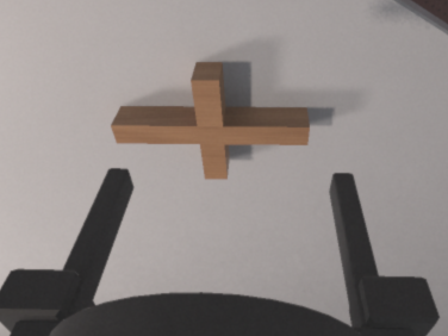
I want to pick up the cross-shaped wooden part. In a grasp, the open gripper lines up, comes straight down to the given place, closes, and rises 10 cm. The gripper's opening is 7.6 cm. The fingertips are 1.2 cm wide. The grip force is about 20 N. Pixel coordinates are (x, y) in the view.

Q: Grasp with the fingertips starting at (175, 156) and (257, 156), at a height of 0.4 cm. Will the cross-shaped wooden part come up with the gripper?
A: Yes
